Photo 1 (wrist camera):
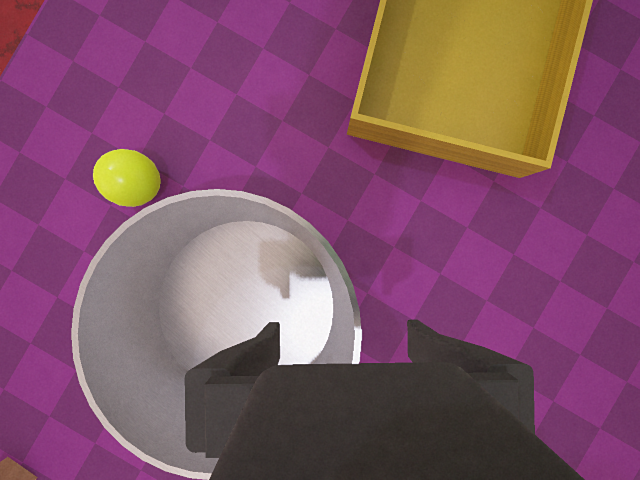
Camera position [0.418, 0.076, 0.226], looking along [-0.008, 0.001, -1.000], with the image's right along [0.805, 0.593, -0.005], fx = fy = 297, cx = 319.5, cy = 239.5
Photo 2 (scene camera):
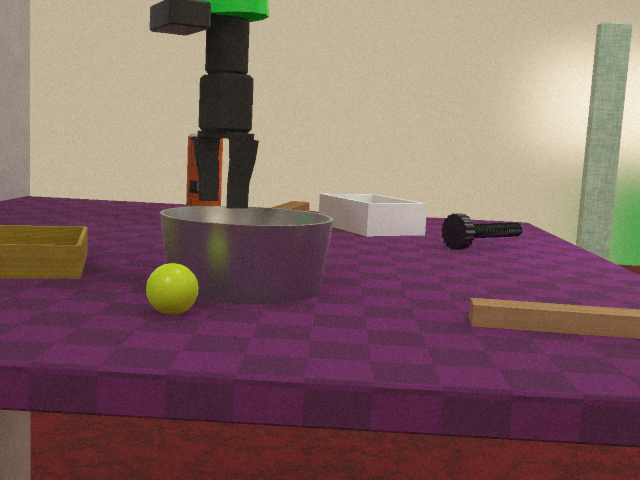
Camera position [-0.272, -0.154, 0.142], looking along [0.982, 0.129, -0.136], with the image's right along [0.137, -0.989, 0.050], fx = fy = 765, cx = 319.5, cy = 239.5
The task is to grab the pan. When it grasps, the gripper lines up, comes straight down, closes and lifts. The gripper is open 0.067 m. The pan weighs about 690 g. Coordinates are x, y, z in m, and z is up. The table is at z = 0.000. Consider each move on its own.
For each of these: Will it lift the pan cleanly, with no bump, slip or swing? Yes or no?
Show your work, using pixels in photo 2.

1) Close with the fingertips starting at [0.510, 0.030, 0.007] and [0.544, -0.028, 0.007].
Open fingertips: [242, 259] and [301, 258]
Their height above the table: 0.007 m
Way in: clear.
The fingers overlap it by 0.056 m from their tips.
Width at the pads: 0.026 m
Once gripped, the pads press on it about 25° from head-on.
Weight: about 690 g
Center of mass: [248, 259], 0.122 m horizontally from the middle of where it's gripped
That's more twist than the pads can resist.
Answer: No

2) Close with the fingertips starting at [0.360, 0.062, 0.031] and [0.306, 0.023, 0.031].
Open fingertips: [166, 255] and [191, 269]
Their height above the table: 0.031 m
Way in: a finger hits the pan at [161, 215].
Answer: No
